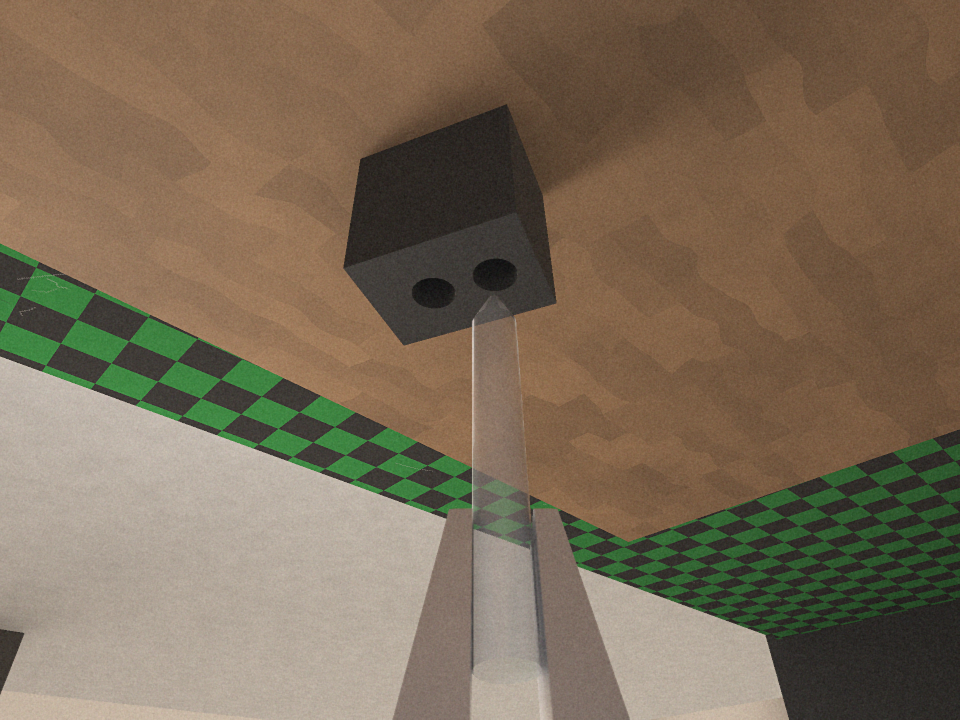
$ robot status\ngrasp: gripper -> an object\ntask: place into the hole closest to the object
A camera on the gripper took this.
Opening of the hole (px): (495, 275)
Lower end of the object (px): (493, 299)
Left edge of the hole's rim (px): (472, 276)
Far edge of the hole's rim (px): (495, 291)
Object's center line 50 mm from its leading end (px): (498, 442)
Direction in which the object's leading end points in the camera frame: [-0.01, -0.70, 0.72]
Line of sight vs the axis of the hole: 45 deg
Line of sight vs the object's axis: 39 deg
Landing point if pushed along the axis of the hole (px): (492, 277)
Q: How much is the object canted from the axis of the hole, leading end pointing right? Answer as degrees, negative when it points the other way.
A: 0
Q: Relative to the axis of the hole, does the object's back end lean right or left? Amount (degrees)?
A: 0 deg
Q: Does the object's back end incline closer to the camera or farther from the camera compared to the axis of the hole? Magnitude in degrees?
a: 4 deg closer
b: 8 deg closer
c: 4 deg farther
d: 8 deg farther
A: b
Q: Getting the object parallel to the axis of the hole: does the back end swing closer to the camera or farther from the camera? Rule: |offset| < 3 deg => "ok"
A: Farther
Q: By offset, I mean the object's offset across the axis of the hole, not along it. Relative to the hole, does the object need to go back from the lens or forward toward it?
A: Forward toward the lens, 1 mm.
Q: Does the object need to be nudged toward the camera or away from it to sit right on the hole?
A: Toward it
